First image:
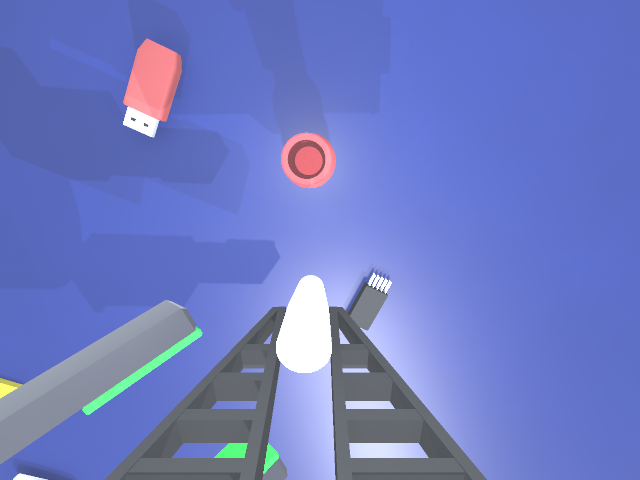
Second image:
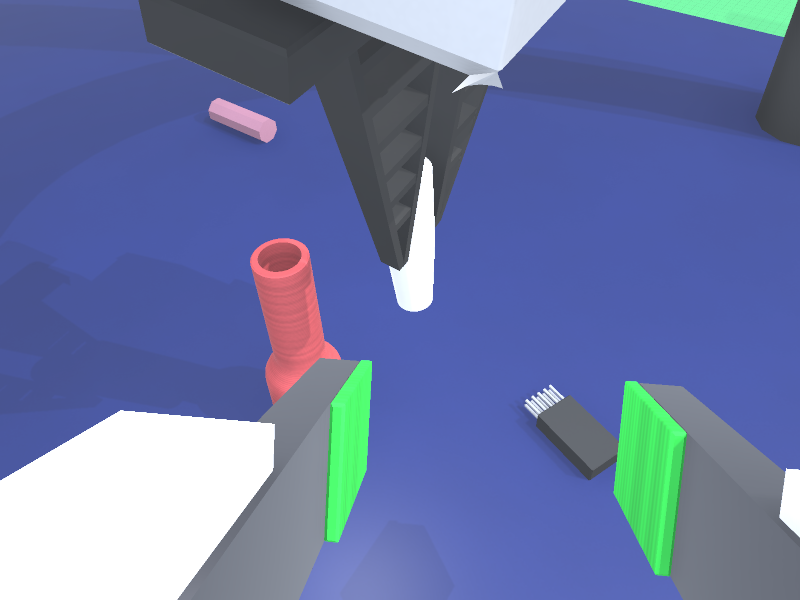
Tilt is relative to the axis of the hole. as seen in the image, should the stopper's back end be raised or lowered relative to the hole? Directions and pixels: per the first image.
it should be lowered.
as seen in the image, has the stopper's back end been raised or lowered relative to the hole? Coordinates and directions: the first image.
it's been raised.
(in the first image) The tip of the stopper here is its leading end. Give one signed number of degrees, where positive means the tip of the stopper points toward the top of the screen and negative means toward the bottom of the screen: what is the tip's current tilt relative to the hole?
-2
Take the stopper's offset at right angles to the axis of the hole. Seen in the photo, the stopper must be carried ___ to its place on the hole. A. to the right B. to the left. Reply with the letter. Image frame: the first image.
B
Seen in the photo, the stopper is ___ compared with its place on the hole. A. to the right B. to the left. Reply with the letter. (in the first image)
A
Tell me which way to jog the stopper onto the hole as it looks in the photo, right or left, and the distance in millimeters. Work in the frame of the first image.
Left, 1.0 millimeters
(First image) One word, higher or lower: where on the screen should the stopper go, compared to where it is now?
higher
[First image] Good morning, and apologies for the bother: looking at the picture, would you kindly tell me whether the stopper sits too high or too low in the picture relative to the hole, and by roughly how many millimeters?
Too low, by 40.2 mm
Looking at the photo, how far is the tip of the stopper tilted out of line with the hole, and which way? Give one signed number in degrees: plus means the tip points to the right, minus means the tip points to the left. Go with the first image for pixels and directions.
2°
